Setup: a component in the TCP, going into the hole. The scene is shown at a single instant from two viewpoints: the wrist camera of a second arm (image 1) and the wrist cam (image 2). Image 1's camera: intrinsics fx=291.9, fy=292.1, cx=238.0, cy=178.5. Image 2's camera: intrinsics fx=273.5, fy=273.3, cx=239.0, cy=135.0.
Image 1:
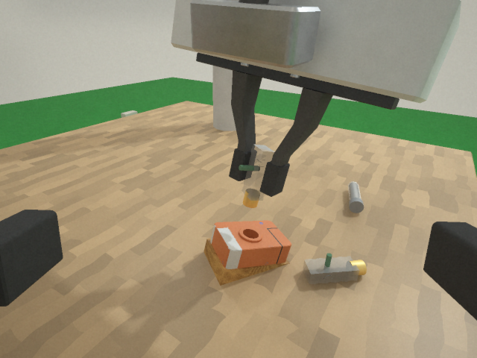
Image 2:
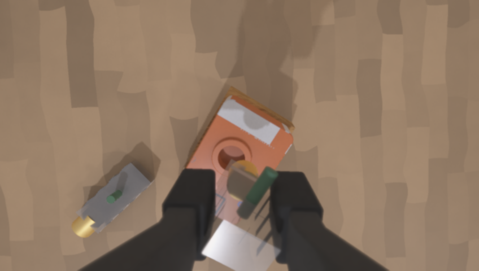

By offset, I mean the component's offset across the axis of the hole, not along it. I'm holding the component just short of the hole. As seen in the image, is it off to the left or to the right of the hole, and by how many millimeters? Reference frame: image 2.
To the right, 5.6 mm

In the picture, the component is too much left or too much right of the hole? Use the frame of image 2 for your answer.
Too much right

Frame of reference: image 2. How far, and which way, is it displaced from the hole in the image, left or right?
5.6 mm right

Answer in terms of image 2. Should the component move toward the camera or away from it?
away

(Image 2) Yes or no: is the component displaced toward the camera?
Yes

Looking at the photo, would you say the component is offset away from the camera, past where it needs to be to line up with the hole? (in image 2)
No
